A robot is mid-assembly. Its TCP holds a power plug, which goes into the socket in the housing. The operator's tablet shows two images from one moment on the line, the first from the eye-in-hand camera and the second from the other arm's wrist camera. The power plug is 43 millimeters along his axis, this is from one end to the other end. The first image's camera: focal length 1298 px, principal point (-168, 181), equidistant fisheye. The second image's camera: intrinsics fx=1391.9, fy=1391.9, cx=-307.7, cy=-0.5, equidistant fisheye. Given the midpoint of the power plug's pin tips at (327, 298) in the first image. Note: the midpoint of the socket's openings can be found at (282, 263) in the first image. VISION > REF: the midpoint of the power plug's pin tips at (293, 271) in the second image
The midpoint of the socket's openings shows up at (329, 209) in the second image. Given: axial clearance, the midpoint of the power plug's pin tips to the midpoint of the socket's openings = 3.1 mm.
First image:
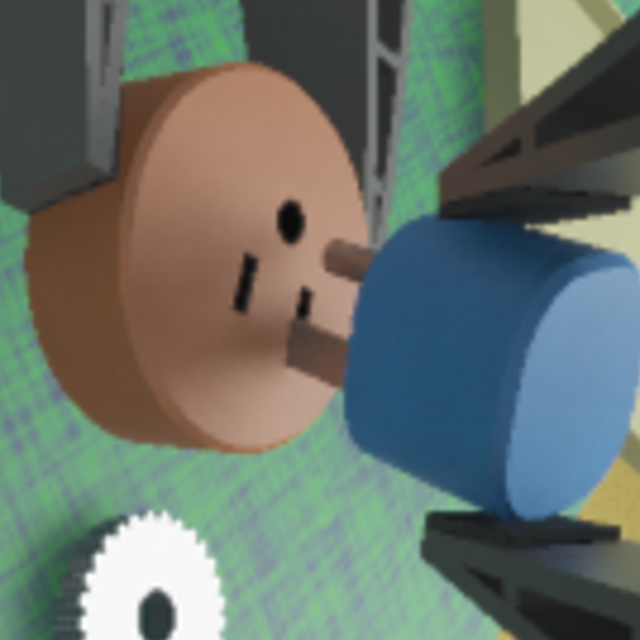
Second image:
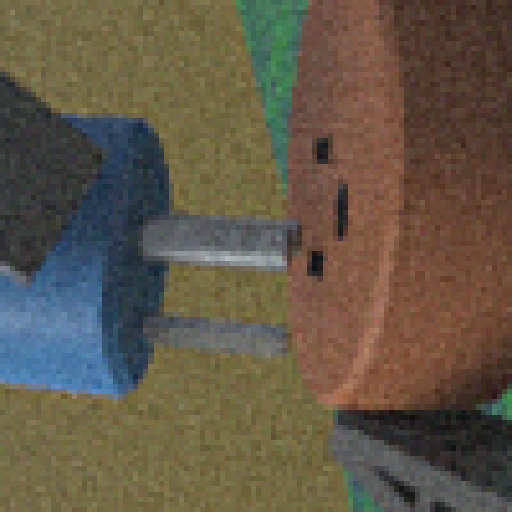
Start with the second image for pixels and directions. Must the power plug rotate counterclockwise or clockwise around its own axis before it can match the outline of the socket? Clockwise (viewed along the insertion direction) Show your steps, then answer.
Across its tip, its midline runs from (285, 331) to (301, 213)
Matched to the socket, that would run from (287, 335) to (299, 207)
So it's rolled about 27° counterclockwise
=> Clockwise
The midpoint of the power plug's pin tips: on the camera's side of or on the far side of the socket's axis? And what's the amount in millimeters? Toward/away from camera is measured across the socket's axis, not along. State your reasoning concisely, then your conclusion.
The second image: tip at (293, 271), socket at (329, 209)
The first image: tip at (327, 298), socket at (282, 263)
Let g be the gap along the axis, d the offset away from the second image's camera, and s the offset downward in the second image
s ≈ 6.9 mm
In the second image it looks 3.6 mm out along the axis: 0.97 g + 0.23 d - 0.01 s = 3.6
In the first image it looks 4.8 mm across the axis (down is positive): 0.95 d + 0.32 s = 4.8
Solving: g = 3.1 mm, d = 2.7 mm
=> Far side, 2.7 mm
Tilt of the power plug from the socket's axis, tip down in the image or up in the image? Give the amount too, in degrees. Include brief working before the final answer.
Tip at (293, 271)
20 mm back along its center line: (121, 257)
If it were straight, that would be at (117, 265)
The difference has a component of 6.7 px up in the image
At about 8.94 px/mm, that's 6.7 / 8.94 = 0.7 mm
Its tail end leans asin(0.7 / 20) = 2° that way, so its tip points down in the image
=> Down, 2 degrees
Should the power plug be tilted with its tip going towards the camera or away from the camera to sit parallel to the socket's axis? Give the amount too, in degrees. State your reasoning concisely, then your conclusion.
If it were straight, the power plug would be seen about 78° from end-on
It's seen about 95° from end-on
Its tail end leans 95 - 78 = 17° away from the camera, so its tip points towards the camera
=> Away, 17 degrees
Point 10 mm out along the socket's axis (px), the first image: (343, 261)
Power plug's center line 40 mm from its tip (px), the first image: (565, 387)
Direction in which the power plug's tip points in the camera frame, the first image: [-0.40, -0.19, 0.90]
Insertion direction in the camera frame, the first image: [-0.53, 0.07, 0.85]
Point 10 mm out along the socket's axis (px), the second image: (241, 206)
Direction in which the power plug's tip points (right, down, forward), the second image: [0.86, 0.03, -0.50]
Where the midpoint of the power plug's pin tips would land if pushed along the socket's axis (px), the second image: (320, 272)
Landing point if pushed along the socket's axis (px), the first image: (308, 298)
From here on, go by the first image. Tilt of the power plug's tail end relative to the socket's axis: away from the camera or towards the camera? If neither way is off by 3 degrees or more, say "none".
Towards
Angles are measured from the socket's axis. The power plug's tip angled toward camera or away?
away
